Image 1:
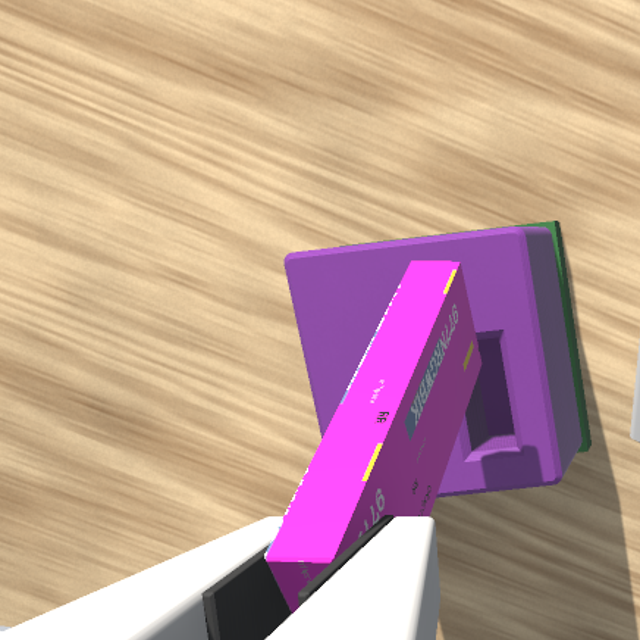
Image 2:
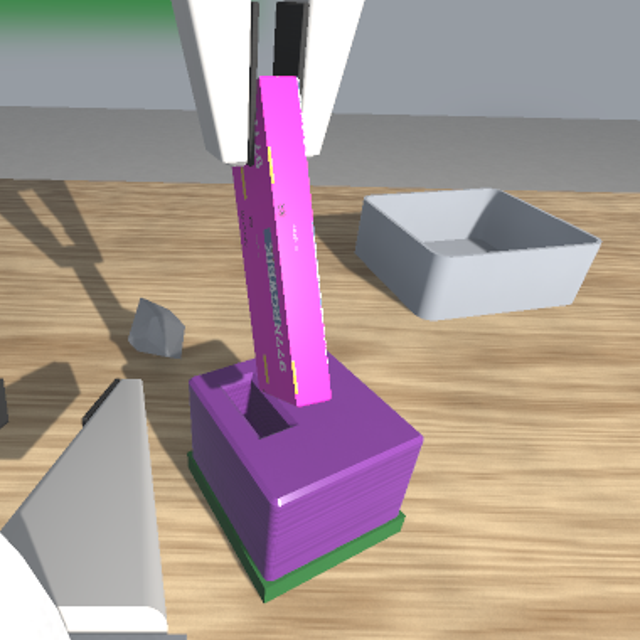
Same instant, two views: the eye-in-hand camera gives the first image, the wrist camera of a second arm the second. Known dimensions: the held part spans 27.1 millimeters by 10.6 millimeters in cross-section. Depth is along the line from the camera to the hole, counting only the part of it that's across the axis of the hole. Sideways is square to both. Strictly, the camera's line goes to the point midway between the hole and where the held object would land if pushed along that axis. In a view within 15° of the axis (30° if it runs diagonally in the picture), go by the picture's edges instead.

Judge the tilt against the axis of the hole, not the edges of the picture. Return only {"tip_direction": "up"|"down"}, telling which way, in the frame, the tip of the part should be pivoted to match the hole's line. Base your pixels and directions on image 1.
{"tip_direction": "down"}
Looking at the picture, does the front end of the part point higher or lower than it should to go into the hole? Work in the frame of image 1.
higher
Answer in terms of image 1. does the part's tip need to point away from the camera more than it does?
yes
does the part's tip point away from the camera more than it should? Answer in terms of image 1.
no
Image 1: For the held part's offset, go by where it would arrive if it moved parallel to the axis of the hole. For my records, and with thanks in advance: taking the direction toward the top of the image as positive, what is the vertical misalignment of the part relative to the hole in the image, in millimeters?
+20.9 mm
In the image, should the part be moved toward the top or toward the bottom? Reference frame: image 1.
Bottom
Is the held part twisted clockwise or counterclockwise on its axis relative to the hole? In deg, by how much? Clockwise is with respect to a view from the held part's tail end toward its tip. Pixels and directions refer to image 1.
6 deg clockwise
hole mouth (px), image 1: (483, 396)
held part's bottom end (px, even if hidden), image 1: (448, 313)
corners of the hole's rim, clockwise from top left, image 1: (450, 343), (497, 338), (515, 448), (470, 453)
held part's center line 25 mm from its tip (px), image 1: (420, 382)
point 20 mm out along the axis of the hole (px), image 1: (464, 411)
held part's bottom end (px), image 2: (292, 395)
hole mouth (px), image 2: (255, 403)
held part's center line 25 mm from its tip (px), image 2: (283, 312)
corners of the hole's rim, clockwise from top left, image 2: (223, 384), (251, 376), (291, 422), (261, 434)
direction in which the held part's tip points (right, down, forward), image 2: [0.13, 0.98, 0.14]
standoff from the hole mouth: 21.9 mm
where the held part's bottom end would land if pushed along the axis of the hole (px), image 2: (287, 446)
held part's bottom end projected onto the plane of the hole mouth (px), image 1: (471, 305)
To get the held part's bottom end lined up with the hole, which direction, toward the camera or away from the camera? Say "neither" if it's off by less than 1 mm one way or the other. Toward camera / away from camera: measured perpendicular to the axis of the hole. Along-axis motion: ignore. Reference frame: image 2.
away
